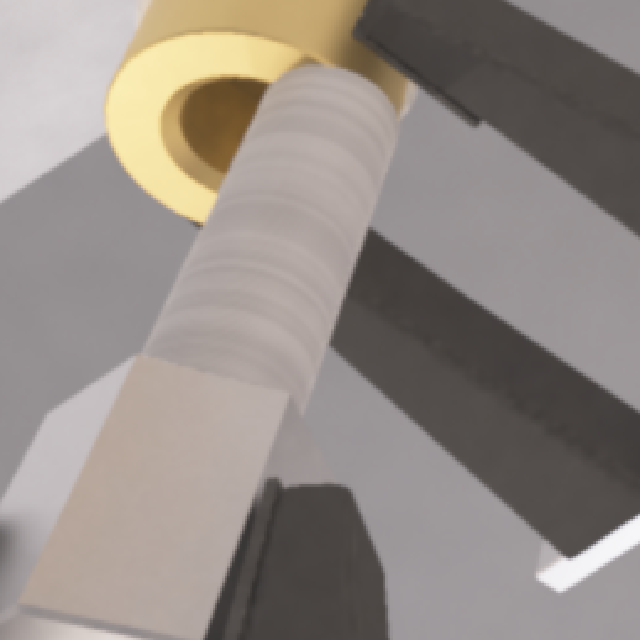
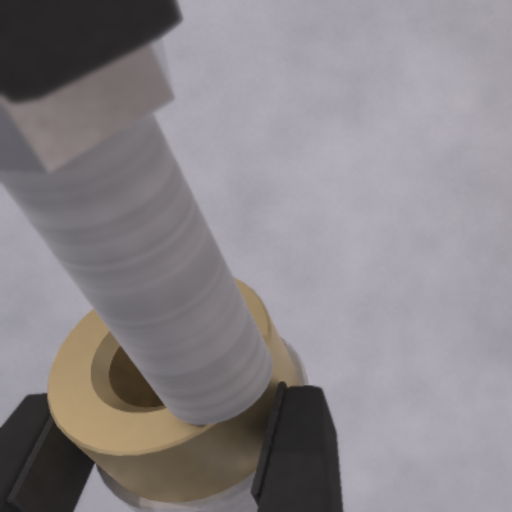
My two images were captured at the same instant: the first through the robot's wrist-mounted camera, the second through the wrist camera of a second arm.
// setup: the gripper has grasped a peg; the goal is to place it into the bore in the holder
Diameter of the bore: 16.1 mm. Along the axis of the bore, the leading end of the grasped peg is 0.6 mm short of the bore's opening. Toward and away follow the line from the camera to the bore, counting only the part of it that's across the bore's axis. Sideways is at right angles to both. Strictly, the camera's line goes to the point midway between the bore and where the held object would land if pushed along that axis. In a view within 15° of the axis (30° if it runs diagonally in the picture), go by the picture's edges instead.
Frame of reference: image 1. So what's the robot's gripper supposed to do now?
Tilt the peg's back end 4° right, pivoting on its leading end. Move the peg 0.0078 m left and 0.0076 m away from the camera. Then guide it straight in.
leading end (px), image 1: (331, 119)
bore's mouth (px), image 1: (248, 141)
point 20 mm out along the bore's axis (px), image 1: (204, 264)
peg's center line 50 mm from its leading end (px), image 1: (188, 472)
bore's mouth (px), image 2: (161, 352)
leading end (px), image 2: (218, 376)
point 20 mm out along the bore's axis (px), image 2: (98, 267)
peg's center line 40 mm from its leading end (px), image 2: (87, 158)
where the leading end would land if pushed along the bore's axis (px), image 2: (220, 378)
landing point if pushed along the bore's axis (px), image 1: (332, 116)
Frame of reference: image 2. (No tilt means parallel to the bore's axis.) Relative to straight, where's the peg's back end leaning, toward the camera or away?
It's leaning away from the camera.
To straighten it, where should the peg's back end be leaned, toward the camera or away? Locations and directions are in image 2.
It should be leaned toward the camera.
